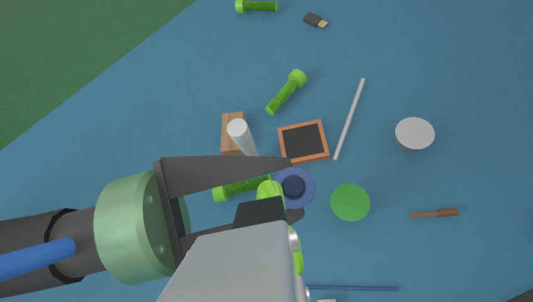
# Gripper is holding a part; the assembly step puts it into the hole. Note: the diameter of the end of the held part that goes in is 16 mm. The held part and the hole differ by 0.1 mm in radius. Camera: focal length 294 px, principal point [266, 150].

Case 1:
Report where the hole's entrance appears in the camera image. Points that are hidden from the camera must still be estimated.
[293, 187]

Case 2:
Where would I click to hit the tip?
[269, 191]

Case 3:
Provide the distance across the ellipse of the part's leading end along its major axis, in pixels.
24 px

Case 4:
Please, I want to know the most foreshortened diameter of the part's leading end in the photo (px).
22 px

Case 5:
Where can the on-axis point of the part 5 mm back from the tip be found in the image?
[269, 194]

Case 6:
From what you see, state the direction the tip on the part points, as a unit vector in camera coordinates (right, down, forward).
[0.01, -0.25, 0.97]

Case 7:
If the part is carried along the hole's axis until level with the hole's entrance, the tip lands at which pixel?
[271, 189]

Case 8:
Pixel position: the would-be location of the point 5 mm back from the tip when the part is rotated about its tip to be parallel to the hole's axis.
[269, 191]

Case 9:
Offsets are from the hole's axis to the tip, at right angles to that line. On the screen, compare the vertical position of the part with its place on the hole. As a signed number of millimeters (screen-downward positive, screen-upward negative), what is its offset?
+1 mm

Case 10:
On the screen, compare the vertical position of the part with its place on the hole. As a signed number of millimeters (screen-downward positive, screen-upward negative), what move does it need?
-1 mm

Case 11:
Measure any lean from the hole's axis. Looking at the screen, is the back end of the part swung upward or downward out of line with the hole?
downward

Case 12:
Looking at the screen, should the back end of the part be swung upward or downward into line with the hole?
upward
